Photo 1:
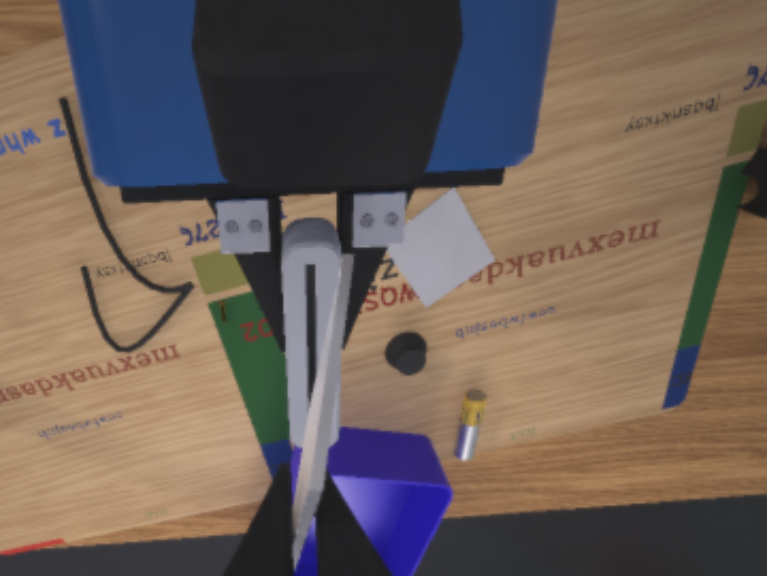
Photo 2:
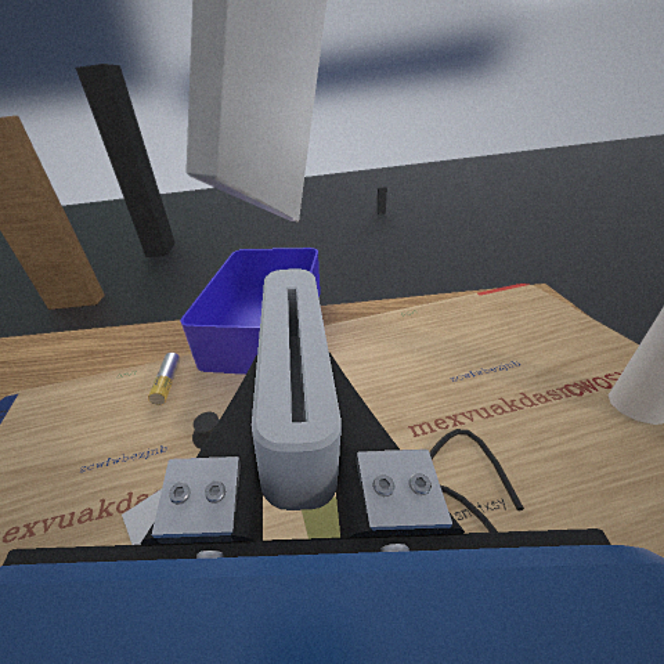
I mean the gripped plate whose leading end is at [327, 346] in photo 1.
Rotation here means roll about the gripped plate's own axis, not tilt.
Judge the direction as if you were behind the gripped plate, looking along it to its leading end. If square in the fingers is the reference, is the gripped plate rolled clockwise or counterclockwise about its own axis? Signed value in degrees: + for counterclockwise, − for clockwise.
-7

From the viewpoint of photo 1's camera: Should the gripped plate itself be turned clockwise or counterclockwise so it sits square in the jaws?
Counterclockwise

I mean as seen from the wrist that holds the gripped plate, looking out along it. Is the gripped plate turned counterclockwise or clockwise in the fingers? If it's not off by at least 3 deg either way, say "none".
Clockwise
